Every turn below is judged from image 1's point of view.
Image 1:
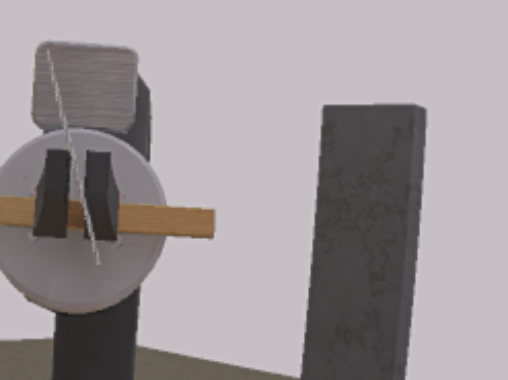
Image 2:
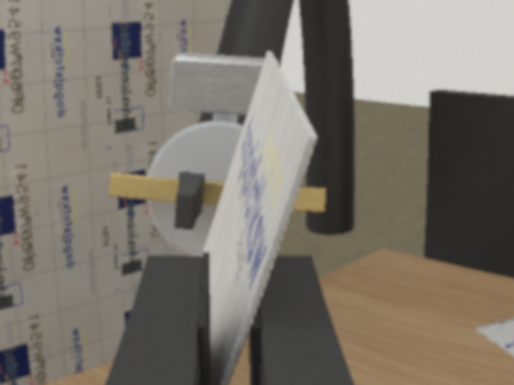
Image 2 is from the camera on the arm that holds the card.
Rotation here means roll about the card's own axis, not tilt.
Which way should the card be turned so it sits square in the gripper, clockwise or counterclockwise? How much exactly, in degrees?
Clockwise, 17.2°
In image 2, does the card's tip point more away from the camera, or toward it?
Away
